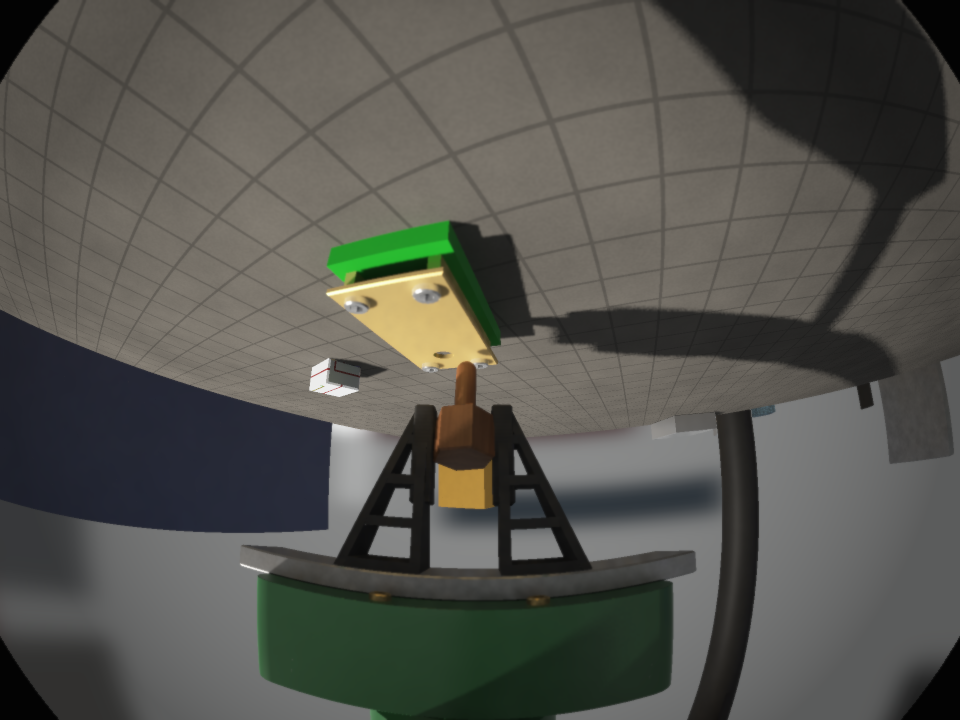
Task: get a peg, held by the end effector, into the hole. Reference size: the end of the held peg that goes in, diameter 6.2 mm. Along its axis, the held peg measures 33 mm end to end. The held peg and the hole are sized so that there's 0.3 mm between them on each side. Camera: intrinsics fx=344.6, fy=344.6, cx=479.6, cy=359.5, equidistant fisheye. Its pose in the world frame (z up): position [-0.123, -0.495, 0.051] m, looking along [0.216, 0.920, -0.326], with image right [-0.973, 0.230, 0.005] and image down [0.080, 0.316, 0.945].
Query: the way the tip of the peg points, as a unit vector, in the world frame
[0.07, 0.36, -0.93]
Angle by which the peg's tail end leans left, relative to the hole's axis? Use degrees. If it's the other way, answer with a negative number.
2
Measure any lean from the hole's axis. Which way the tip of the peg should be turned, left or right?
It should be turned to the left.
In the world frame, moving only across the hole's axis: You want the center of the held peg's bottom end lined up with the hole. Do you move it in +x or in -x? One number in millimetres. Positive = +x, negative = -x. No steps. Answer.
8.4
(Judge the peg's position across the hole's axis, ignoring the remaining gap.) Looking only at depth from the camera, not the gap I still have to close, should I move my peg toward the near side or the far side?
Toward the far side.
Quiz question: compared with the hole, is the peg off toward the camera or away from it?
Toward it
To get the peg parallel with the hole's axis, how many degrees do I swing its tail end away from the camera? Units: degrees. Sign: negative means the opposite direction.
21
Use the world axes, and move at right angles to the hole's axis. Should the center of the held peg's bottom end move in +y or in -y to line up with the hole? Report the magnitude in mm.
+y, 1.7 mm
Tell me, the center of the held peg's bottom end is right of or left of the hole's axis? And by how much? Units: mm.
Right, 7.5 mm
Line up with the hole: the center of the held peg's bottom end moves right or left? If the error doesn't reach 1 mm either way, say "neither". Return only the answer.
Left
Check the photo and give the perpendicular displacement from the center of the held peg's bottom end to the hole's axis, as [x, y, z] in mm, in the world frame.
[8.4, 1.7, 0.0]
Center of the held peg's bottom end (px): (466, 363)
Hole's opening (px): (443, 355)
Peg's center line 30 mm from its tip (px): (463, 451)
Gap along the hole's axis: 4.1 mm
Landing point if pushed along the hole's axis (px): (467, 351)
